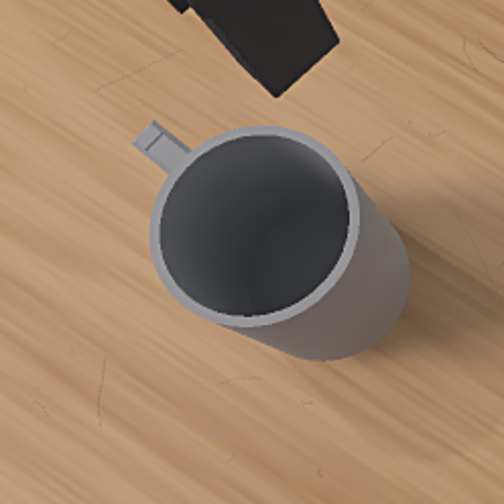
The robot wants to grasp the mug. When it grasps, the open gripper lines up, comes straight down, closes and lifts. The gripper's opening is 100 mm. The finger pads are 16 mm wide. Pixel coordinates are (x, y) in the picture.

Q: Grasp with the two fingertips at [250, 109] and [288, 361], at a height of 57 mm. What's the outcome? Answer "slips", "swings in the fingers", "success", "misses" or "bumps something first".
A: success
